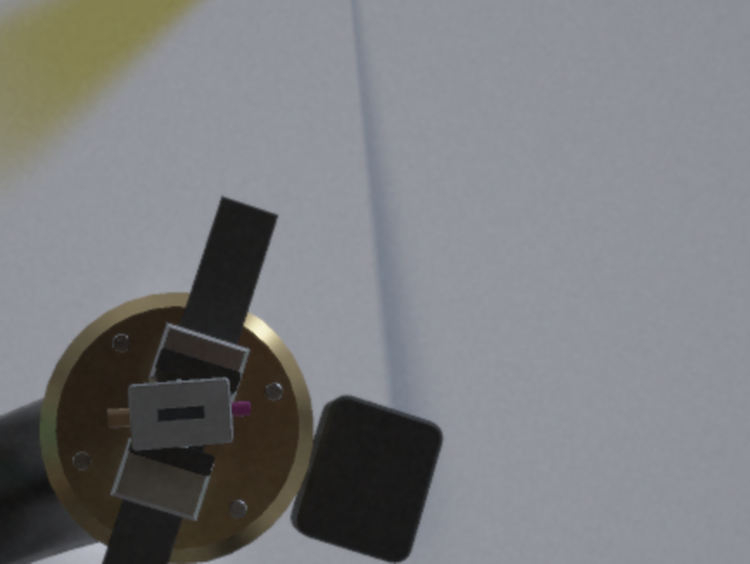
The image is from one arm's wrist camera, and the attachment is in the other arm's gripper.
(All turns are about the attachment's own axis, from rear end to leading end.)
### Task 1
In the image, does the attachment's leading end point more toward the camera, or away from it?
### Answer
Toward

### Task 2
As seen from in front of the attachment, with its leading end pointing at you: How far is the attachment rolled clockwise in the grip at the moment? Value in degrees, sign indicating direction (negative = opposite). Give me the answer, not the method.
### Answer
-22.0

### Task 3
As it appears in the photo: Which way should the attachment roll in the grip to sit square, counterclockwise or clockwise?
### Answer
Clockwise
